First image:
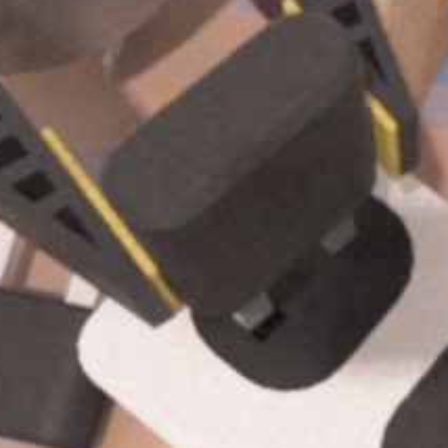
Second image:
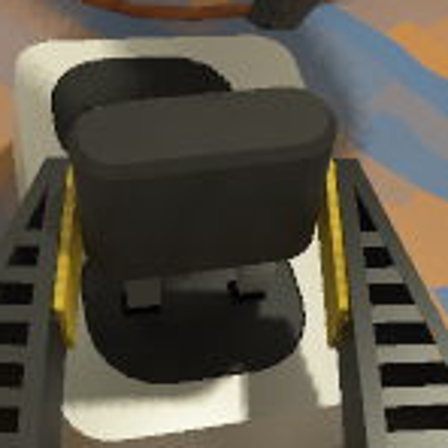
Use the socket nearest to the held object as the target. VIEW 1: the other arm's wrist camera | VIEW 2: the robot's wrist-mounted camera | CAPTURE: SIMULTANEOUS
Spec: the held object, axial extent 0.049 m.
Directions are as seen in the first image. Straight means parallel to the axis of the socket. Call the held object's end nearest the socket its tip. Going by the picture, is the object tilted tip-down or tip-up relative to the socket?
tip-down
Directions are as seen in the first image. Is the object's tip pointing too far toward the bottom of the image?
Yes
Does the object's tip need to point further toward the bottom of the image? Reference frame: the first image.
No
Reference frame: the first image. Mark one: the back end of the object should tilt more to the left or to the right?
left
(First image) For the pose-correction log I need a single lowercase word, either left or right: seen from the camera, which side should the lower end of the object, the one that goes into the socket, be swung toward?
right
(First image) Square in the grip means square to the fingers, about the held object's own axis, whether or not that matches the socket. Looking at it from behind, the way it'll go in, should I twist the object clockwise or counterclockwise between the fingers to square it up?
clockwise
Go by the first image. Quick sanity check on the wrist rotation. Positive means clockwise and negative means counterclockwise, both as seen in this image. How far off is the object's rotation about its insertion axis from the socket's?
4°
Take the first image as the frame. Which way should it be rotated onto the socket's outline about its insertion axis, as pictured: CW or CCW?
CCW
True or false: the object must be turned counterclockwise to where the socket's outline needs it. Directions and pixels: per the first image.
True
